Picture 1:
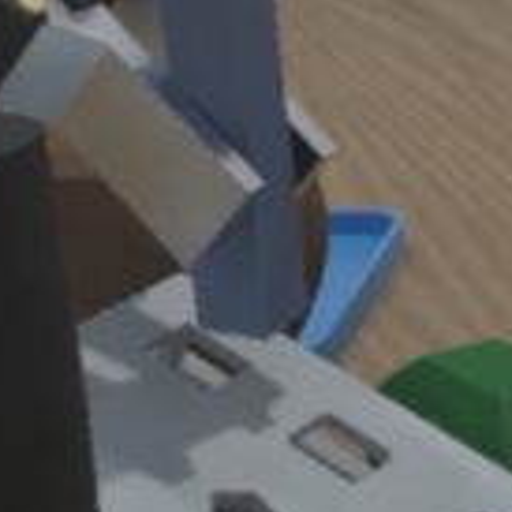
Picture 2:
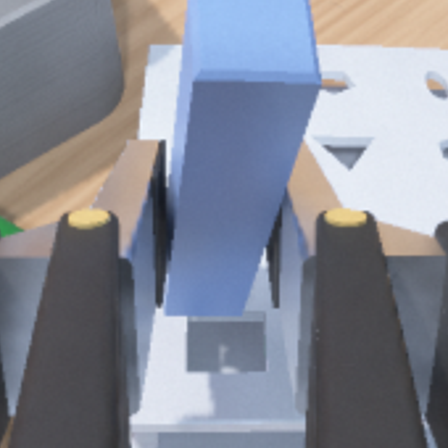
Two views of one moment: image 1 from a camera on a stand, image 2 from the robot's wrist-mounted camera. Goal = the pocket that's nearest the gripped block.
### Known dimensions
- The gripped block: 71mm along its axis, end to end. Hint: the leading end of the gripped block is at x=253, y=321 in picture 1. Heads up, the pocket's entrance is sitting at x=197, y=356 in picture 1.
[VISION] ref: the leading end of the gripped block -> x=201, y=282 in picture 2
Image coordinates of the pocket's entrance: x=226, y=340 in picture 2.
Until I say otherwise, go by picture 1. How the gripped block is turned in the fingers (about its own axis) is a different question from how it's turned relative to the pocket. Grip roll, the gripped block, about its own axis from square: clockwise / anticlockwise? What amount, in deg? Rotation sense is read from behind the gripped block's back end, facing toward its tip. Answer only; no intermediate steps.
3° anticlockwise

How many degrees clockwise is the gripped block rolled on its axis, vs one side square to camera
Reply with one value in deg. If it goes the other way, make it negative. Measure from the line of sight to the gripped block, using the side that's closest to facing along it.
33

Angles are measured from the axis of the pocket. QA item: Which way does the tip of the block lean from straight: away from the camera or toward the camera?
The tip leans 4° toward the camera.

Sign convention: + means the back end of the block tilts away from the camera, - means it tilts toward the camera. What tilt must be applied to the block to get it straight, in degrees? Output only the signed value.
-4

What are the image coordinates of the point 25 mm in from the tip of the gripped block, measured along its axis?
x=238, y=186

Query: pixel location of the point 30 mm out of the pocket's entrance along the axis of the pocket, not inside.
x=238, y=209

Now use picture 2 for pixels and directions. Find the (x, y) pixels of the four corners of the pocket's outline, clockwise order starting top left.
x=187, y=311, x=264, y=311, x=267, y=372, x=185, y=372

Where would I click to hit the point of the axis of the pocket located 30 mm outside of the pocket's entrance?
x=226, y=221

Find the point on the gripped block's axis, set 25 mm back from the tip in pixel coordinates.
x=214, y=218

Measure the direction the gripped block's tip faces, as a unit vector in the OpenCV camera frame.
[-0.10, 0.37, 0.92]

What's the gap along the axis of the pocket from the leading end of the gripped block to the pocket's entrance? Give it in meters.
0.009 m

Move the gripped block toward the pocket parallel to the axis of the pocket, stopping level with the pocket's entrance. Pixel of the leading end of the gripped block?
x=201, y=315

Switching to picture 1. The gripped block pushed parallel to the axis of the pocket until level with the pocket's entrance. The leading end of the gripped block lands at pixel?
x=240, y=366

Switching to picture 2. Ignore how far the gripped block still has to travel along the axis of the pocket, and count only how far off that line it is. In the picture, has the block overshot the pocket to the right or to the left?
It has overshot to the left.

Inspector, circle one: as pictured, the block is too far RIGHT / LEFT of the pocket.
Left
